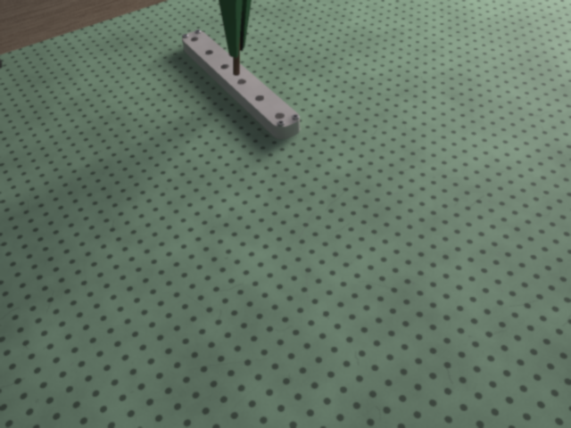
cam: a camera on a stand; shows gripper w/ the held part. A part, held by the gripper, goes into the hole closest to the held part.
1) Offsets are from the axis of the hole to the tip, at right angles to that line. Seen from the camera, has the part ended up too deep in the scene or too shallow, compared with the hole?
Too deep

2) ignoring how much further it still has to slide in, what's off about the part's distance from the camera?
it's too far

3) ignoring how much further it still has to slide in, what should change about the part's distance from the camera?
make it closer

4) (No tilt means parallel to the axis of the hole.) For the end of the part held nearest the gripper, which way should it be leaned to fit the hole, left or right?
left

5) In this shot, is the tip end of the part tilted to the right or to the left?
It's tilted to the left.

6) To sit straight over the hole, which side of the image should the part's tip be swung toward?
Right

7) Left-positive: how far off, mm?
3.9 mm
